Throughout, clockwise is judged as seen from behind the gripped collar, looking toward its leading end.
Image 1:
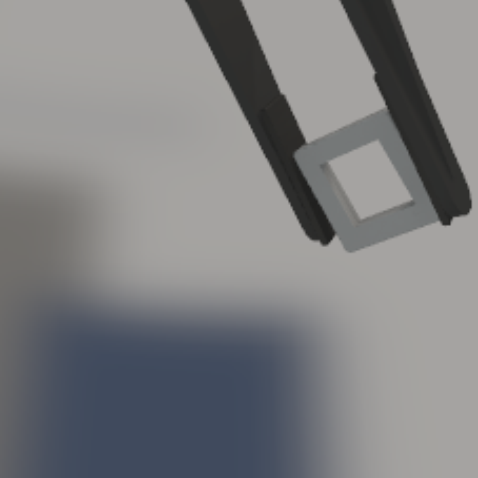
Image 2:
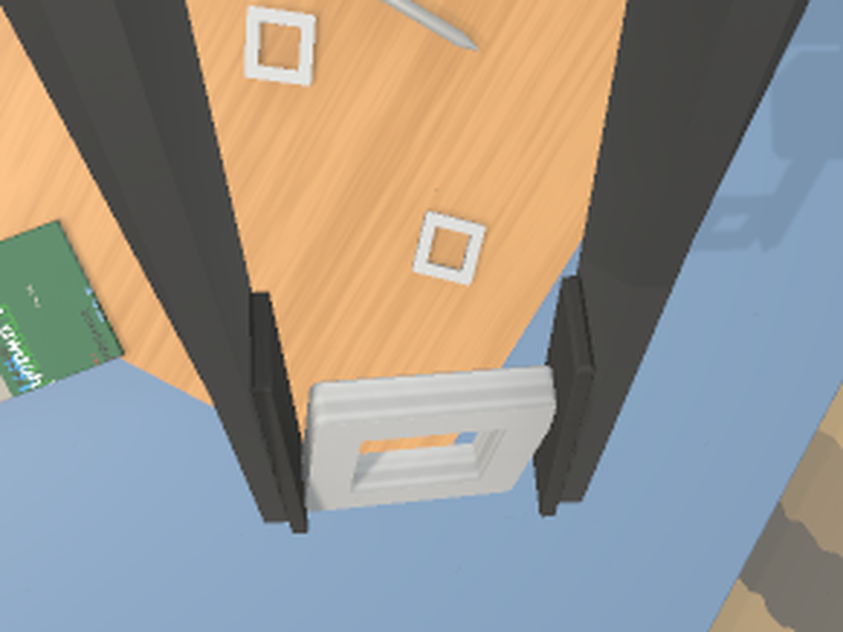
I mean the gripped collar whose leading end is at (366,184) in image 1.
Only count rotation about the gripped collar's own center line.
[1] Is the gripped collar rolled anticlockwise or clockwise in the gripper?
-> Clockwise
